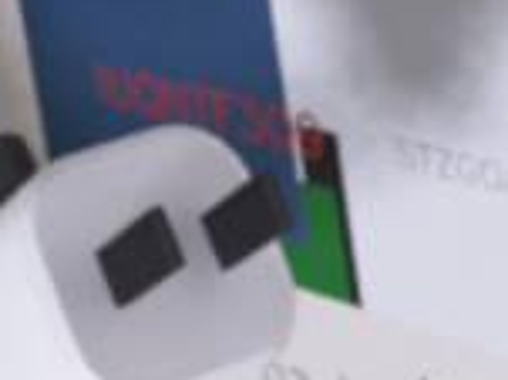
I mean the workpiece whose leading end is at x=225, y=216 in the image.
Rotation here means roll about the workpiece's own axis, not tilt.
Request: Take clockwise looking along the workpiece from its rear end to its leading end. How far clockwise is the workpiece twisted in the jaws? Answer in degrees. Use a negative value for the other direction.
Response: -6.9
